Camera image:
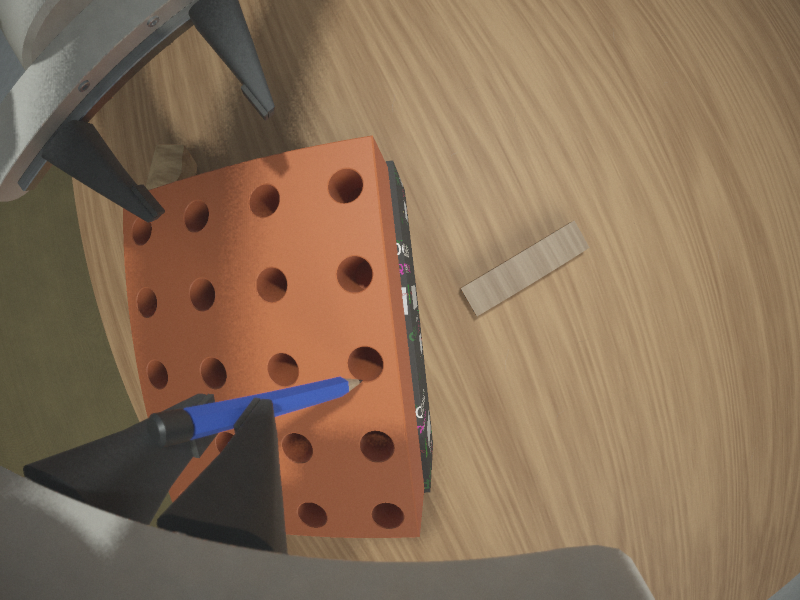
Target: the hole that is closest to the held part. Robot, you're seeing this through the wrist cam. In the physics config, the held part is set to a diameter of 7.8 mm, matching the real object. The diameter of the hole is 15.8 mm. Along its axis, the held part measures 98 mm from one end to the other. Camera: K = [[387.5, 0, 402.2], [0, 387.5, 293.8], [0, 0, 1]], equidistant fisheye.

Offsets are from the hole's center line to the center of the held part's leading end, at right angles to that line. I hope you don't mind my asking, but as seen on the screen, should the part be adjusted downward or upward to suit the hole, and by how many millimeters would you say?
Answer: Upward, 5 mm

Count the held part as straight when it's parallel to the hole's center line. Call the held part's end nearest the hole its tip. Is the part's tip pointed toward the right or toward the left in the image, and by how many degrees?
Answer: Toward the right, 17°

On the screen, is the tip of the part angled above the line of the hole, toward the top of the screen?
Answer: No

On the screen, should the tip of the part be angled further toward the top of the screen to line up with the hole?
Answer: Yes

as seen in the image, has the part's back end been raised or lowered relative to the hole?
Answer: it's been raised.
